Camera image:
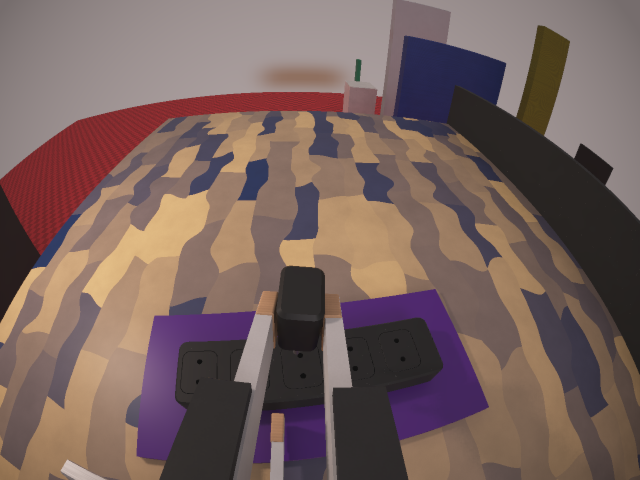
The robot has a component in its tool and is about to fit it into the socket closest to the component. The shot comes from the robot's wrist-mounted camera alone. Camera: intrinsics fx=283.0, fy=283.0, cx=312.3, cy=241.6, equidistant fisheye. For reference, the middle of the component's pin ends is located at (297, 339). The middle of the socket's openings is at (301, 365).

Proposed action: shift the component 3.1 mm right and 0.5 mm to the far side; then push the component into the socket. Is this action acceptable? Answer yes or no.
No. Tilt the component's upper end 3° left and 3° to the far side, pivoting on its leading end. Roll it 10° counterclockwise, as seen from its upper end. Then make that move, and slide it straight in.
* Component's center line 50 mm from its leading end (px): (301, 299)
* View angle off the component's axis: 25°
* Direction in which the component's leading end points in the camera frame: [-0.09, 0.70, 0.71]
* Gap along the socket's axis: 48.7 mm
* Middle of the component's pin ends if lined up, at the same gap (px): (301, 338)
